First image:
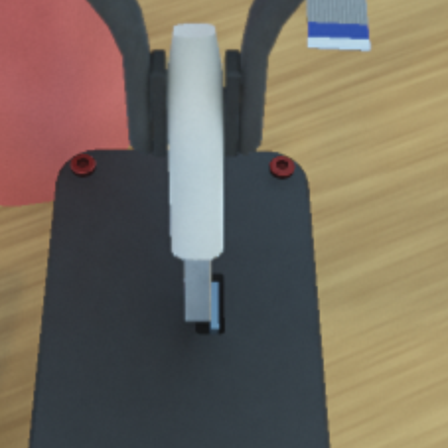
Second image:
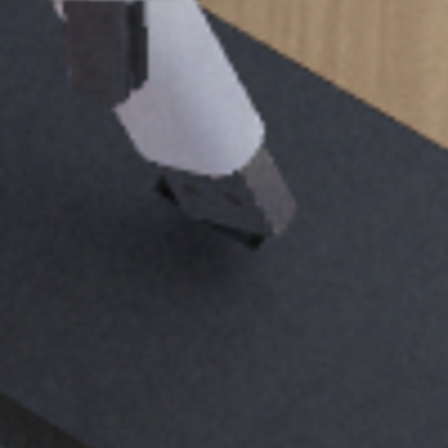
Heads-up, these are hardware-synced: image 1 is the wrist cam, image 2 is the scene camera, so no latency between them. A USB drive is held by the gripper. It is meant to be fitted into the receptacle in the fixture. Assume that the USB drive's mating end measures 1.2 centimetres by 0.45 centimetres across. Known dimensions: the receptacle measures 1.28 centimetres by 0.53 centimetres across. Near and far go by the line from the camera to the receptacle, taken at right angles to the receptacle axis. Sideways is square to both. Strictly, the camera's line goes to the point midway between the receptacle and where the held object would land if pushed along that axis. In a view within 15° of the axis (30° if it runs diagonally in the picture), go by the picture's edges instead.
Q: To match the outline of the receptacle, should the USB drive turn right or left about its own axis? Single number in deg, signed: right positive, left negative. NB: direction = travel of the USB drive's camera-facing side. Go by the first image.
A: 0
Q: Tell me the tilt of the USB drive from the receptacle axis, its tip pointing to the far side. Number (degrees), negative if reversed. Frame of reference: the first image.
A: -33
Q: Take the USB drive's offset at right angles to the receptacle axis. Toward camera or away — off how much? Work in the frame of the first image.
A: 3.5 mm toward the camera.
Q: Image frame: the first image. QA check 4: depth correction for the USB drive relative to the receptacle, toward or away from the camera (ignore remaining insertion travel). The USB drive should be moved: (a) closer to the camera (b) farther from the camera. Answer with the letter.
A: b
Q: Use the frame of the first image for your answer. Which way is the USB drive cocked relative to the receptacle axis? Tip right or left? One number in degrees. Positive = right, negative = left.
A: 3
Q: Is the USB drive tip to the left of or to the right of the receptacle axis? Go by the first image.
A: left
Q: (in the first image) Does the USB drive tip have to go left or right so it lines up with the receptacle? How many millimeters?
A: right, 2.1 mm
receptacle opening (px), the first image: [209, 303]
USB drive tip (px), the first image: [198, 304]
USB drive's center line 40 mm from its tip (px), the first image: [194, 78]
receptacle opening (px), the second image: [215, 202]
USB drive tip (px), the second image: [242, 212]
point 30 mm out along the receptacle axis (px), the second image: [263, 73]
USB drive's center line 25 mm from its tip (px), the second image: [155, 58]
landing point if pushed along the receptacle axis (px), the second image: [233, 234]
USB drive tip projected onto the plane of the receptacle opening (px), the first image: [197, 319]
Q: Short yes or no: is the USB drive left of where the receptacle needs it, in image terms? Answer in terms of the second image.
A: No
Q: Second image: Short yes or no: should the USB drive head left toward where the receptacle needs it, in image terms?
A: Yes
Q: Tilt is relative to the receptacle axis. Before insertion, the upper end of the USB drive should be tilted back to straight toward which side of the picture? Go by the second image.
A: Right
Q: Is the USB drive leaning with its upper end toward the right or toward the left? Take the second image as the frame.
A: Its upper end is leaning toward the left.
